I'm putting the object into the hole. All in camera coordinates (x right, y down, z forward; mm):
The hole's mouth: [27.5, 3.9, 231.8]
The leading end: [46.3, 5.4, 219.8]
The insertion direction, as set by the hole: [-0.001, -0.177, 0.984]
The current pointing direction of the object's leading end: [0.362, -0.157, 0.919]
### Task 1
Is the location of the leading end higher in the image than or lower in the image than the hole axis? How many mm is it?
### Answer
Higher, 1 mm
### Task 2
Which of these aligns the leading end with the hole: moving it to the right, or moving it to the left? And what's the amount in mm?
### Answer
Left, 19 mm
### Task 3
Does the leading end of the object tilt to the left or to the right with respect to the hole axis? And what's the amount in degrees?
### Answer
Right, 21.3°
